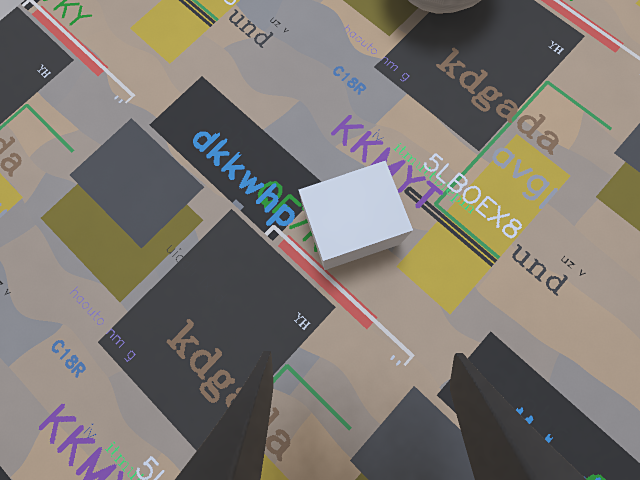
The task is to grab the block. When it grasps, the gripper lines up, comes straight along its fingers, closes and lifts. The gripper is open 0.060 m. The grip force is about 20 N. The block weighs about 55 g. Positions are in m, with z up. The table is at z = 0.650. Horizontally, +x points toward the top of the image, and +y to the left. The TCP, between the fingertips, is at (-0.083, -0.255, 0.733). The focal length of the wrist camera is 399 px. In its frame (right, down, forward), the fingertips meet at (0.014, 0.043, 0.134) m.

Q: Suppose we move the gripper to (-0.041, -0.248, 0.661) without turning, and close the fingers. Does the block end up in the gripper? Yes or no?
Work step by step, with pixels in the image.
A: Open fingertips: (281, 269) and (394, 270)
Their height above the table: 0.011 m
Way in: clear.
The fingers overlap it by 0.007 m from their tips.
They meet a corner or a slope.
That's too steep for friction to hold.
Answer: No
